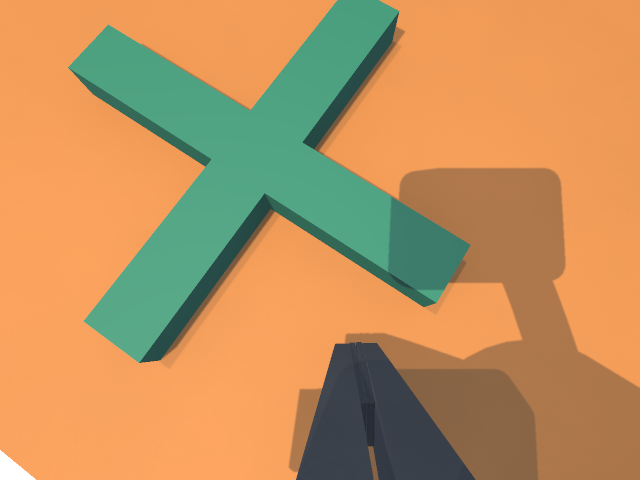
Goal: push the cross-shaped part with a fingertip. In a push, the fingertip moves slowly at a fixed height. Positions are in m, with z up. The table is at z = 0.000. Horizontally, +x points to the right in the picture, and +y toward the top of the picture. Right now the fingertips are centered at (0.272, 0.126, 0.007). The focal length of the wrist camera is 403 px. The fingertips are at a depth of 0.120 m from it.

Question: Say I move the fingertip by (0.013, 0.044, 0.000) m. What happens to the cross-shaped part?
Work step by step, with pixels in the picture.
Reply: The push goes from (355, 360) to (391, 217).
In the picture, it goes mostly up.
The center of mass is at (260, 161).
The push's line passes right of the center of mass.
Pushing up, right of the center of mass, turns it counterclockwise.
Answer: It slides, and turns counterclockwise by about 15° (seen from above).
